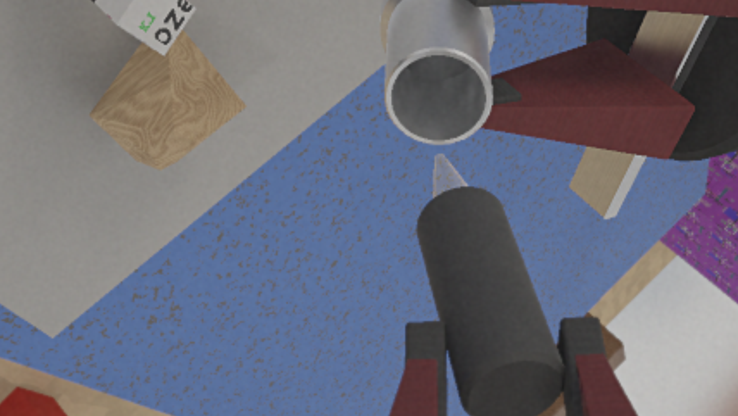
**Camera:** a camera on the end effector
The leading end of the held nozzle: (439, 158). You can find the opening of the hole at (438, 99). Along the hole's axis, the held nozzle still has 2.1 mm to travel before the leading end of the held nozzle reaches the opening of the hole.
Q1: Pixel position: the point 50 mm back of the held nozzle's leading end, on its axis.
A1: (496, 336)
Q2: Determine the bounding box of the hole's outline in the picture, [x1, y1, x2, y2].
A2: [391, 55, 486, 140]
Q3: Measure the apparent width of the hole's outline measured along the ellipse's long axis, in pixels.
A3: 95 px
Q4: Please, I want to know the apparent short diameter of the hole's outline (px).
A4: 85 px
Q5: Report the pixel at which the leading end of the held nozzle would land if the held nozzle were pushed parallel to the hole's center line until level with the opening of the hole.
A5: (439, 151)
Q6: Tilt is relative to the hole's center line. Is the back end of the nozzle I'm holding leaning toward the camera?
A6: Yes.
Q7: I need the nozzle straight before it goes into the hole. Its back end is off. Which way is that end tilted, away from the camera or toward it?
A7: Toward the camera.
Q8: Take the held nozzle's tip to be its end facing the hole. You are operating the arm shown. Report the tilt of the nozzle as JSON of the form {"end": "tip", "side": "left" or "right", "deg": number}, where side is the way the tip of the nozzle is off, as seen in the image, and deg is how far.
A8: {"end": "tip", "side": "left", "deg": 10}
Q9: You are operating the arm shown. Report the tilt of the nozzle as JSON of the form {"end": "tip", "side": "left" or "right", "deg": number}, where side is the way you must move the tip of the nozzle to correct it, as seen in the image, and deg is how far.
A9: {"end": "tip", "side": "right", "deg": 10}
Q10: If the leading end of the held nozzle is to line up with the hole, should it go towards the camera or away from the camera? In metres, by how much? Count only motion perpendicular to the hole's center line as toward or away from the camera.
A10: towards, 0.011 m
